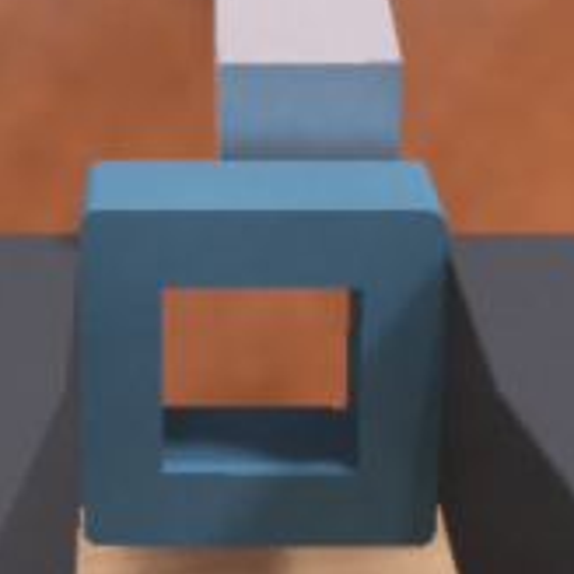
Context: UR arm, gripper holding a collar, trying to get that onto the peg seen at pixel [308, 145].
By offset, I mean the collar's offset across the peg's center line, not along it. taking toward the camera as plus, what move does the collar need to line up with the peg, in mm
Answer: +12.0 mm
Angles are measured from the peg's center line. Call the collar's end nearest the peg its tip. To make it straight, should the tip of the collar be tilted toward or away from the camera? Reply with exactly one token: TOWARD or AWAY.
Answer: TOWARD
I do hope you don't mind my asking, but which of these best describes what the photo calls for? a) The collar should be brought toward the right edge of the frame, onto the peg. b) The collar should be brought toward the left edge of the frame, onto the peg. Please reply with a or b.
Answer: a
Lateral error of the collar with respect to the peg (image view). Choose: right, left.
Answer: Left
